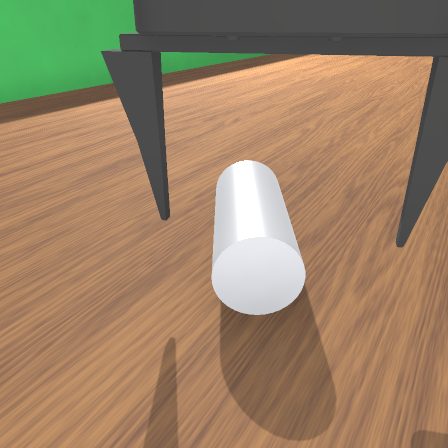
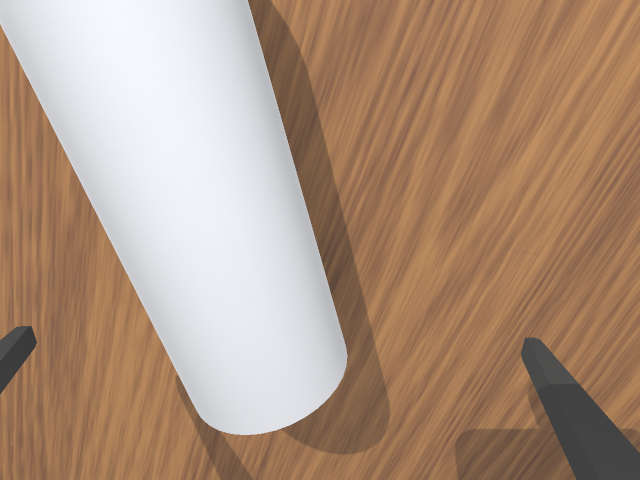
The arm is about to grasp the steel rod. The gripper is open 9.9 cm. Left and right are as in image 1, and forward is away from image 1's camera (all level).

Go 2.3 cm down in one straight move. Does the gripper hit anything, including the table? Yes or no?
No
